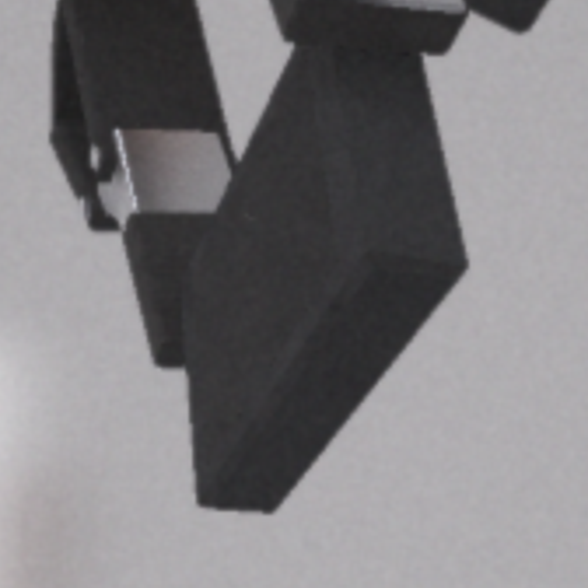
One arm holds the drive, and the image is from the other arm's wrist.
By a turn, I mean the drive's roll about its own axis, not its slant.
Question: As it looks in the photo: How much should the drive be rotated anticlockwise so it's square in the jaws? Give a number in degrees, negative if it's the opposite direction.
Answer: 3.0
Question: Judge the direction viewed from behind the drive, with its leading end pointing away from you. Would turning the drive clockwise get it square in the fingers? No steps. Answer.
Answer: yes
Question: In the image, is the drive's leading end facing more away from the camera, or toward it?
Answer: toward
